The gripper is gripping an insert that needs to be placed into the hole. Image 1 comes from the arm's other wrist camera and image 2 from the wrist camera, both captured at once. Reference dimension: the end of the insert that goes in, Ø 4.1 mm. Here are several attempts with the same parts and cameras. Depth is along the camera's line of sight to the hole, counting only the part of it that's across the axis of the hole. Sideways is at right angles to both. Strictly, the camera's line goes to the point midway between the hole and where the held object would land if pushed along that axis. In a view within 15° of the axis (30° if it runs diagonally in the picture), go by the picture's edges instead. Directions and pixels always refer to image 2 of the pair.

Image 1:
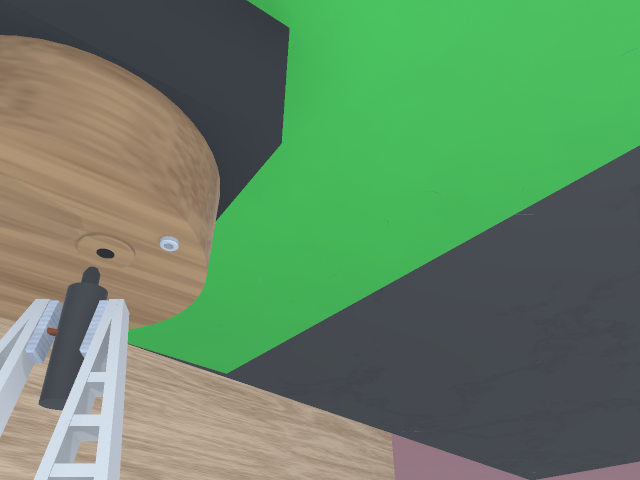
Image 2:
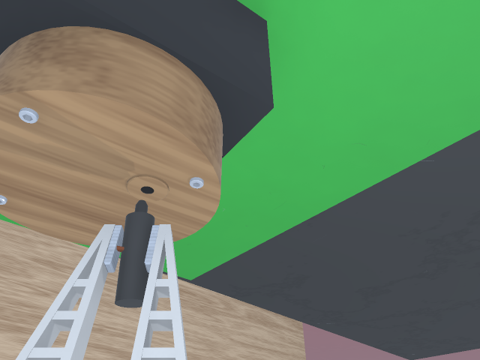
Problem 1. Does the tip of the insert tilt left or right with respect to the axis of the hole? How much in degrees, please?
4° left

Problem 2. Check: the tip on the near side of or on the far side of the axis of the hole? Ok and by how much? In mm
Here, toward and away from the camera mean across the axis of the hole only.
3.6 mm to the near side

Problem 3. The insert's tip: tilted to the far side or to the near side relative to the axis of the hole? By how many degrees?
3° to the near side
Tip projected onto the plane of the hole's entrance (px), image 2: (145, 183)
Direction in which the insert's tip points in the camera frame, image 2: [-0.05, -0.84, 0.55]

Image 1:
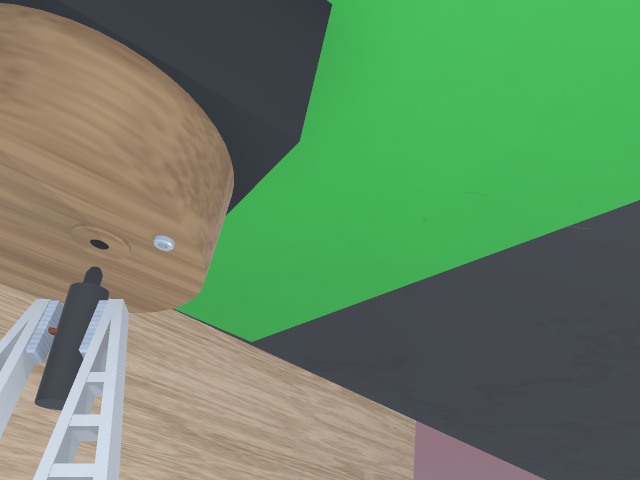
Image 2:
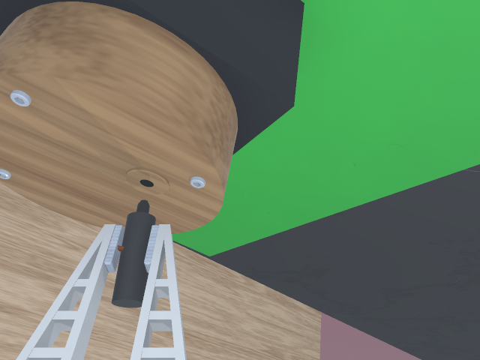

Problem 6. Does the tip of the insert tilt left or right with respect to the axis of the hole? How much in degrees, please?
8° left

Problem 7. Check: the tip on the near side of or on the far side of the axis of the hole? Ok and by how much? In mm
2.9 mm to the far side
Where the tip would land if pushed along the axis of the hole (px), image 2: (148, 188)
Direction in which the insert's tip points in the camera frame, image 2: [0.00, -0.84, 0.54]

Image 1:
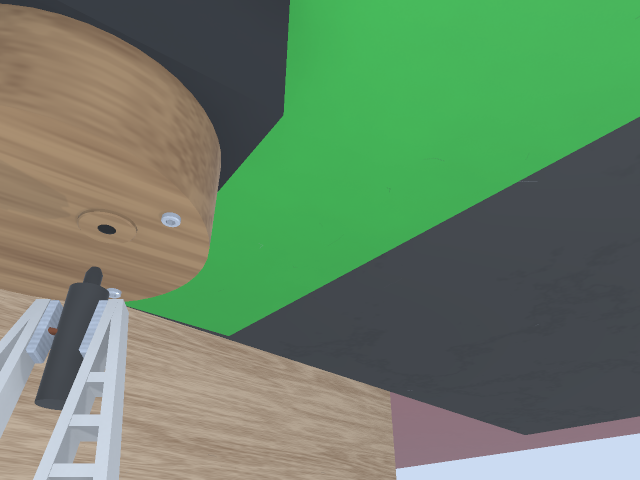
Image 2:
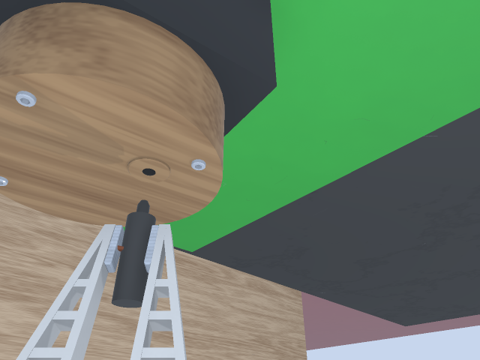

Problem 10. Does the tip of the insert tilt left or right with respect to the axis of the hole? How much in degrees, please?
0°

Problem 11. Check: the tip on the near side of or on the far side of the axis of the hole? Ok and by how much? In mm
0.0 mm

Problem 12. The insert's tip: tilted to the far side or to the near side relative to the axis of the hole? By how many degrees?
0°
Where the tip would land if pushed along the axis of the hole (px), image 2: (149, 172)
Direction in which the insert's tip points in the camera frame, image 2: [0.00, -0.84, 0.54]

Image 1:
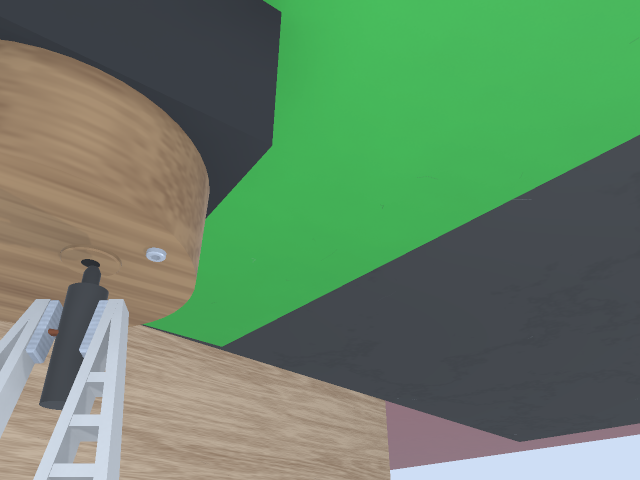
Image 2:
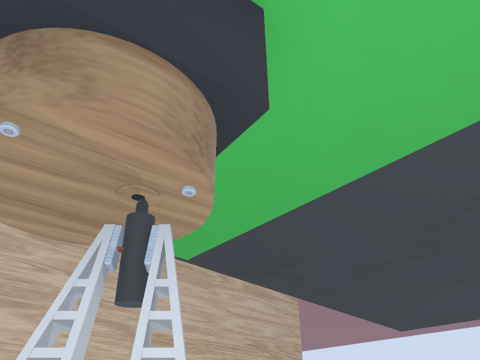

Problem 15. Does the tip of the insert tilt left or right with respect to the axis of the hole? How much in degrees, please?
2° left

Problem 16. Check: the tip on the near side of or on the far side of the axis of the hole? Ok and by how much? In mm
3.6 mm to the near side

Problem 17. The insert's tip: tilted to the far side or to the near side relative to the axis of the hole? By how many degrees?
2° to the near side
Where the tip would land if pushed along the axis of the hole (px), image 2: (144, 193)
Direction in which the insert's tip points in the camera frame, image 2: [-0.03, -0.86, 0.51]

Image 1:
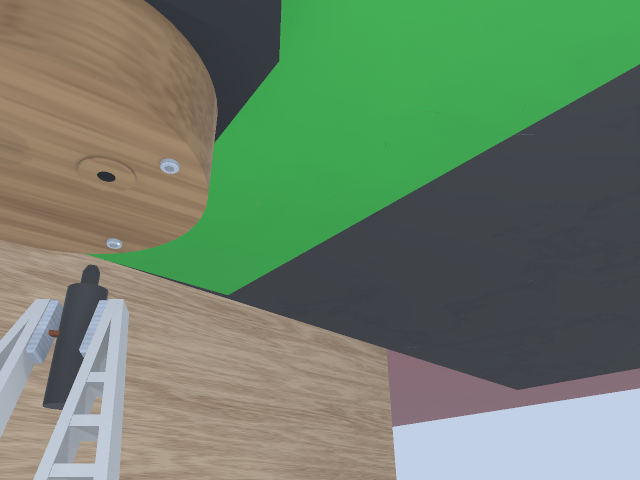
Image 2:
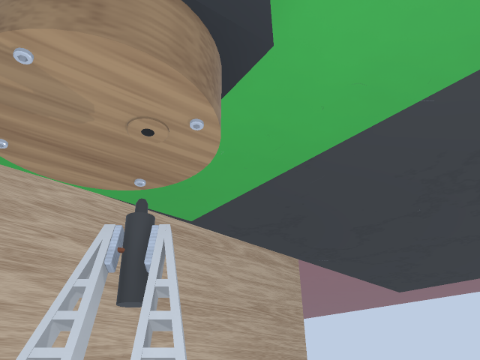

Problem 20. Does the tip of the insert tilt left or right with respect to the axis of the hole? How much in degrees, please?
2° left

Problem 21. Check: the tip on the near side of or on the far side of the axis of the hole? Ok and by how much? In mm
3.5 mm to the far side

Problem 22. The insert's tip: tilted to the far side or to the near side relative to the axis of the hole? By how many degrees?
1° to the near side
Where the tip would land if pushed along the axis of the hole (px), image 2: (150, 138)
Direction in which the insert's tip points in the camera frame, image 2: [-0.04, -0.88, 0.46]
